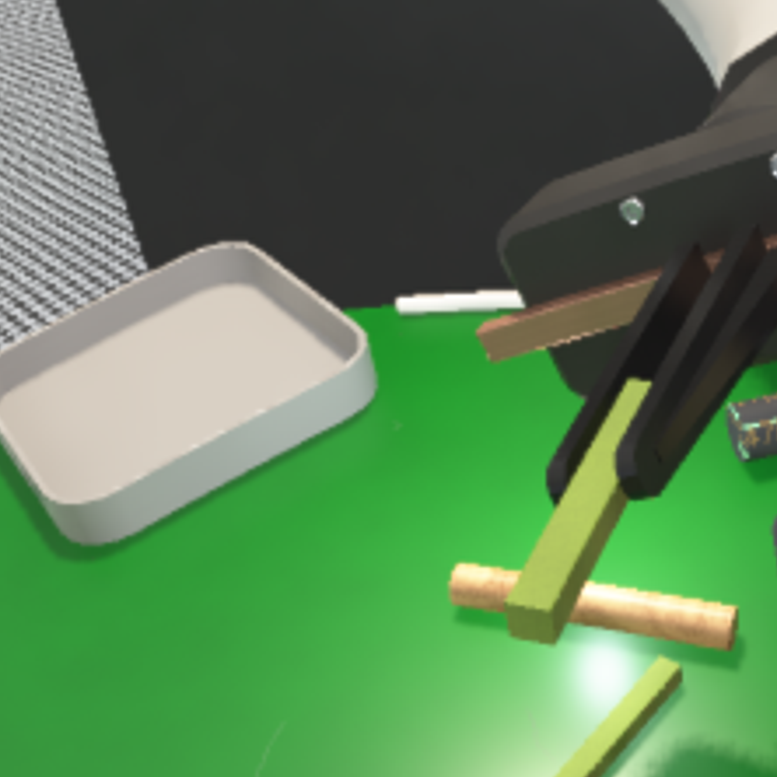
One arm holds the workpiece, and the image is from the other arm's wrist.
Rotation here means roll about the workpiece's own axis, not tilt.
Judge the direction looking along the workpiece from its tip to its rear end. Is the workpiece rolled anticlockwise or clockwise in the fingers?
Clockwise
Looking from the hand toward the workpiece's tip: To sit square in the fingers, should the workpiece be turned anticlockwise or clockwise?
Clockwise
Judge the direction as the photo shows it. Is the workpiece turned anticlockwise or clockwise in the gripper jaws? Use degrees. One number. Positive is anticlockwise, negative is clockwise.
-23
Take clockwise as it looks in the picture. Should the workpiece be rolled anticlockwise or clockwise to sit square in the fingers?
Anticlockwise
